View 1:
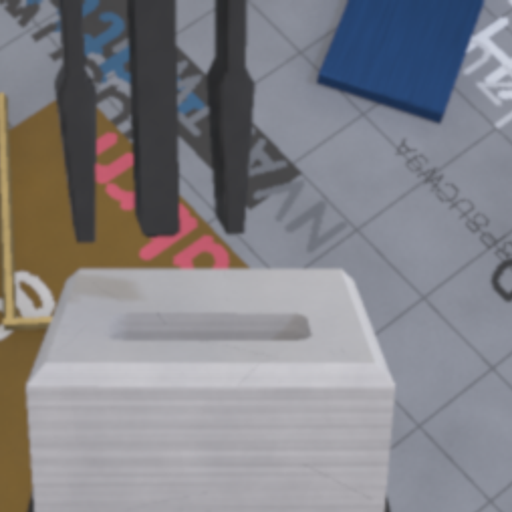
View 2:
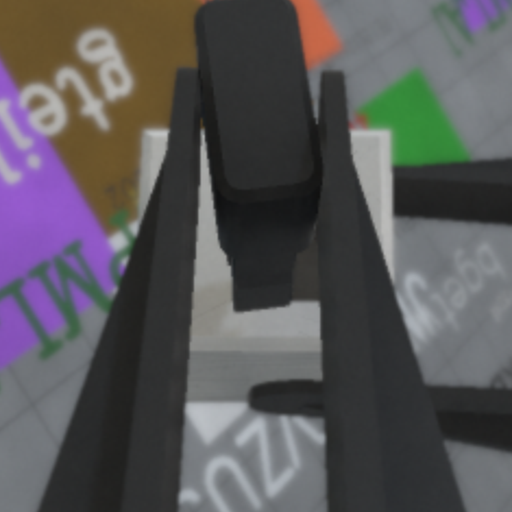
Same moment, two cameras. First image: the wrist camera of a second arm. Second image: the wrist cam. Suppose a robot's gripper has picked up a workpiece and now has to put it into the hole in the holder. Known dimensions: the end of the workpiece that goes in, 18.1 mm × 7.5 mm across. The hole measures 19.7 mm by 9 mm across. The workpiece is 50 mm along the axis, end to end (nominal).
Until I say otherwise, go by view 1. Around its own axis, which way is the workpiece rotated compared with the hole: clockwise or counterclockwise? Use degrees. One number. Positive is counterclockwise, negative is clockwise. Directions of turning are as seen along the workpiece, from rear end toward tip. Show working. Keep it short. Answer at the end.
Across its tip, its midline runs from [74, 232] to [238, 223]
Matched to the hole, that would run from [74, 229] to [239, 226]
So it's rolled about 9° counterclockwise
So: 9
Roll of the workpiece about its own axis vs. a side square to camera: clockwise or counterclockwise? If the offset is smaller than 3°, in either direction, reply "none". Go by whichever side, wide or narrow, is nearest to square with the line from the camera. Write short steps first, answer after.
Across its tip, its midline runs from [74, 232] to [238, 223]
Square to the camera, that would run from [74, 230] to [239, 225]
So it's rolled about 6° counterclockwise
So: counterclockwise
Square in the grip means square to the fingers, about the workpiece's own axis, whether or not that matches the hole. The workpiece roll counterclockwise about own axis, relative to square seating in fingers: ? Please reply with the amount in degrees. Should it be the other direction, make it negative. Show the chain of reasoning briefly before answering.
Across its tip, its midline runs from [74, 232] to [238, 223]
Square in the fingers, that would run from [74, 229] to [239, 226]
So it's rolled about 9° counterclockwise
So: 9
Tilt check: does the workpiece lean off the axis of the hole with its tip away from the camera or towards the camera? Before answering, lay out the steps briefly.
Tip at [157, 228]
10 mm back along its center line: [154, 121]
If it were straight, that would be at [155, 120]
The difference has a component of 0.8 px towards the camera
At about 1.6 px/mm, that's 0.8 / 1.6 = 0.5 mm
Its rear end leans asin(0.5 / 10) = 3° that way, so its tip points away from the camera
So: away
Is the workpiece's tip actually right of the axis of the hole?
no
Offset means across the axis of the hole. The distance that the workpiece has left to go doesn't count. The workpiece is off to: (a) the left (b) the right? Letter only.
a
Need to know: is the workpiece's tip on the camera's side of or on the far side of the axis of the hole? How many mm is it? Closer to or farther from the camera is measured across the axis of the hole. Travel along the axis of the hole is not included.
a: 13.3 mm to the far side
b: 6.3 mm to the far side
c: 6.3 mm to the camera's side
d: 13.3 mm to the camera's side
b
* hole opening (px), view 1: [208, 326]
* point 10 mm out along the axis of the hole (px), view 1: [209, 221]
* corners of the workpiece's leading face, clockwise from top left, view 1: [72, 222], [232, 213], [245, 233], [76, 243]
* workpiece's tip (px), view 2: [254, 250]
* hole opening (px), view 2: [301, 234]
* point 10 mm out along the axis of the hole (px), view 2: [301, 208]
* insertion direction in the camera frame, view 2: [0.02, 0.38, 0.93]
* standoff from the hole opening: 8.0 mm
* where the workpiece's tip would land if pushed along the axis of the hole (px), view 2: [256, 269]
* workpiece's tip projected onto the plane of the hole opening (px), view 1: [158, 308]
